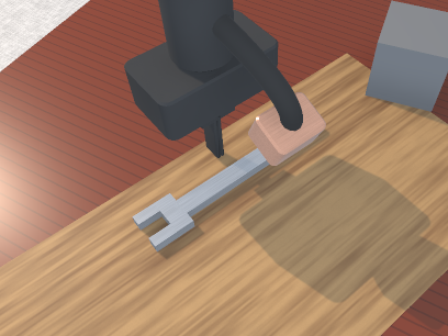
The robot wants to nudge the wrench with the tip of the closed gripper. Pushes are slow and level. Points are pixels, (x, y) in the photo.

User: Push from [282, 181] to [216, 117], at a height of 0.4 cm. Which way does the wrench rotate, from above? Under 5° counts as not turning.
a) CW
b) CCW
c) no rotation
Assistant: b
